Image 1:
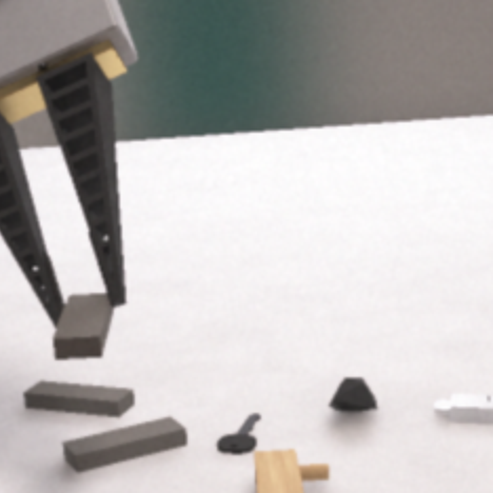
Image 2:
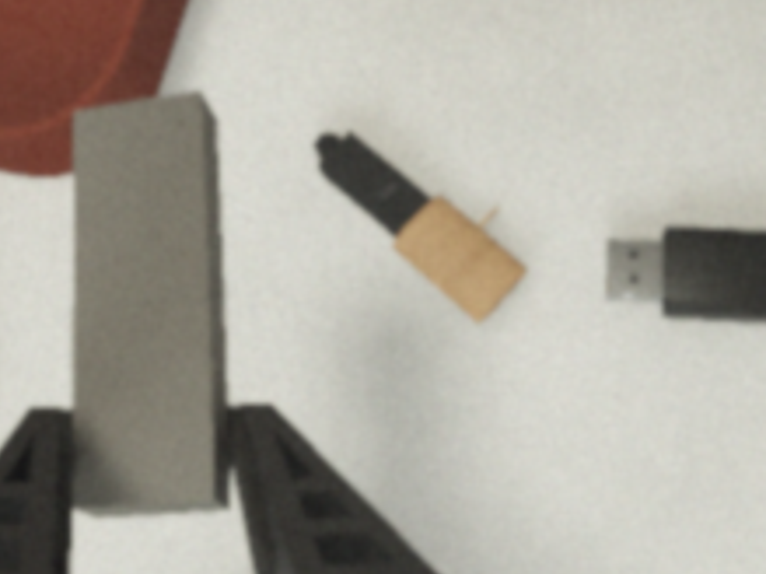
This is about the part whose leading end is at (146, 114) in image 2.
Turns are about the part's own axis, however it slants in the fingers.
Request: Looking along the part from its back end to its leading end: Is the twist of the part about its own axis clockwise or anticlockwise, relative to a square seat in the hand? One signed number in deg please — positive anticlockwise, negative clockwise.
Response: 19.7

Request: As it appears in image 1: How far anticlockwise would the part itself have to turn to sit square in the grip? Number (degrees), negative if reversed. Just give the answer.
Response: 19.7
